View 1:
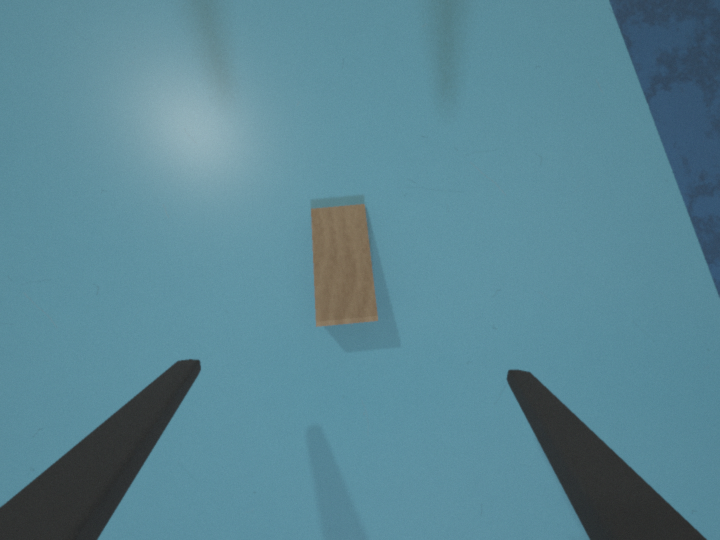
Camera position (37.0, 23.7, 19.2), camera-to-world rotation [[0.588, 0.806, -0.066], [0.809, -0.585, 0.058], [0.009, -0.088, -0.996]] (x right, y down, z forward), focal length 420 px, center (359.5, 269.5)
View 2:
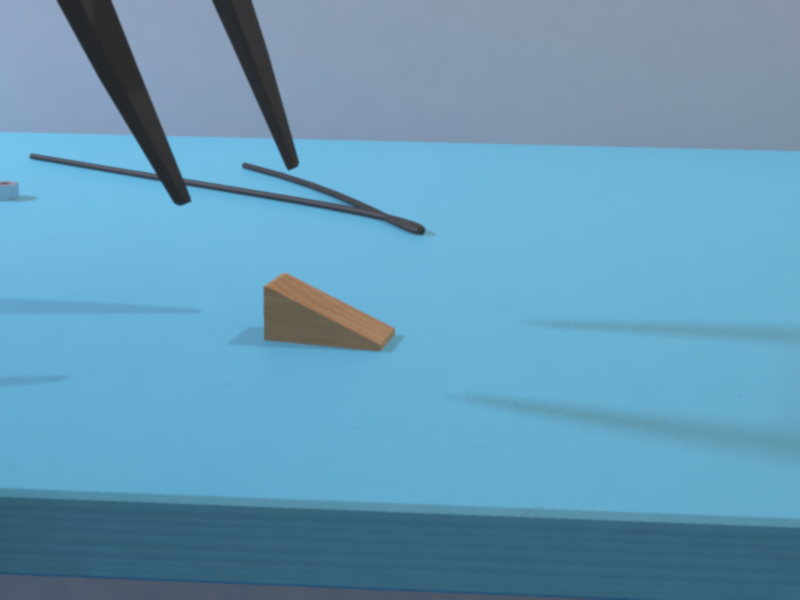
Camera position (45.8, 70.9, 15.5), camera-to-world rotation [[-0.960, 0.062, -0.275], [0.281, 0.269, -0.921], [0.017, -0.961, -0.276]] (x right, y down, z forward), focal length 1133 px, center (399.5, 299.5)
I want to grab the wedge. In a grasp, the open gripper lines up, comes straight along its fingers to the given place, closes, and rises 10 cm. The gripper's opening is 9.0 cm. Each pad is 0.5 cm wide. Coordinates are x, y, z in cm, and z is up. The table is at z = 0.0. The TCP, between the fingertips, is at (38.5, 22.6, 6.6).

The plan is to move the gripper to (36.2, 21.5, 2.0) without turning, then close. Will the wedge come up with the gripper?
No.
